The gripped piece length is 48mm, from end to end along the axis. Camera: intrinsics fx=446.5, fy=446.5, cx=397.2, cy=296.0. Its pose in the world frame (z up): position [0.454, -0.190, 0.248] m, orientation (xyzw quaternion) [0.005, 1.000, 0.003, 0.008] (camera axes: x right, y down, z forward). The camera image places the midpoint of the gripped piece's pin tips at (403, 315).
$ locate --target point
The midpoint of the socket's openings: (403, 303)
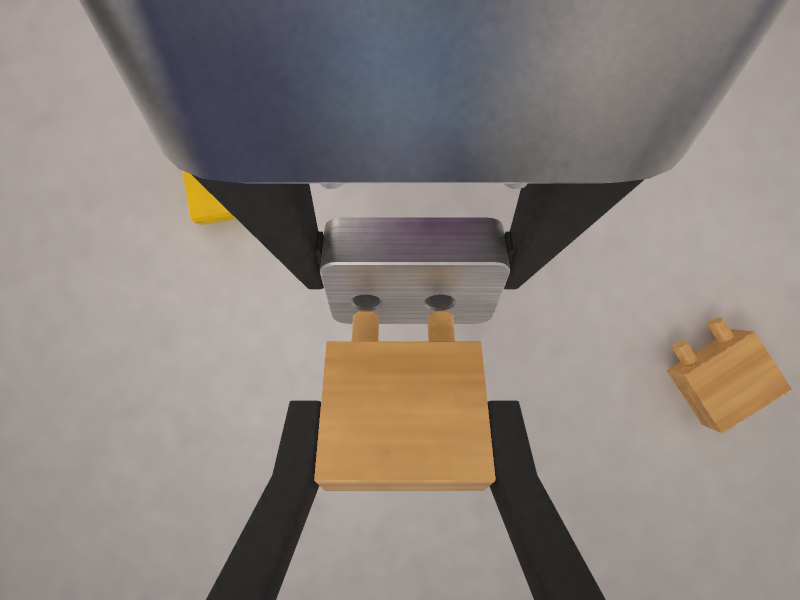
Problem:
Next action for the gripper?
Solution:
It's lined up and straight, so guide it straight in.
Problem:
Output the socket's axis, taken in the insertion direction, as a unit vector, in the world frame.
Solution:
[0.00, -0.86, -0.52]
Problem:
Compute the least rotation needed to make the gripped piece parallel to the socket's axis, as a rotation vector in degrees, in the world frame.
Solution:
[0, 0, 0]
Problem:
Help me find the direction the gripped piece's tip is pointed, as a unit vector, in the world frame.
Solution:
[0.00, -0.86, -0.52]
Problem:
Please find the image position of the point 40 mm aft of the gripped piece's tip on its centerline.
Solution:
(404, 453)
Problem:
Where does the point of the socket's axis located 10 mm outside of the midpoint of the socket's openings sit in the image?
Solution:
(403, 332)
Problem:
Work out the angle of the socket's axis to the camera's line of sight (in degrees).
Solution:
60°
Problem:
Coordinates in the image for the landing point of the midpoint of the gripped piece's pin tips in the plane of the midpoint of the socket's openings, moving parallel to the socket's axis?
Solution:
(403, 303)
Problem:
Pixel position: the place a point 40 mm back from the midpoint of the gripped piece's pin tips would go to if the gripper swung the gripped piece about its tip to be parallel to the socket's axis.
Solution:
(404, 453)
